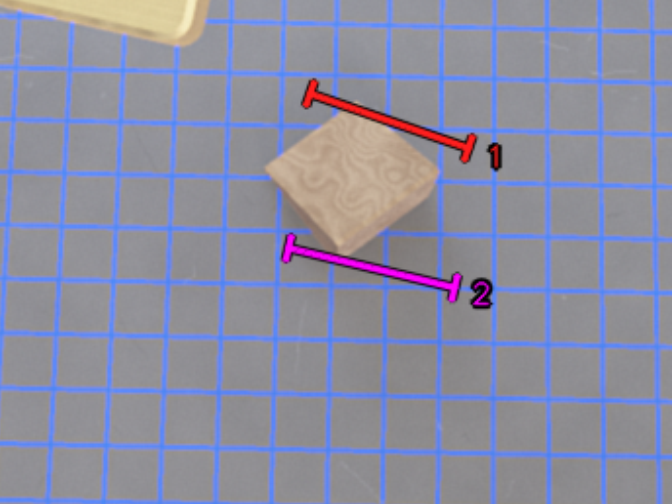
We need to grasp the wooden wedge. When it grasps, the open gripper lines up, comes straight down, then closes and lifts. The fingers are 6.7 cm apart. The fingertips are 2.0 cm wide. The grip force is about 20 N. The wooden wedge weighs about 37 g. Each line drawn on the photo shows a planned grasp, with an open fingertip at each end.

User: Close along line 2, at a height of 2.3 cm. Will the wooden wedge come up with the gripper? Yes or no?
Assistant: No
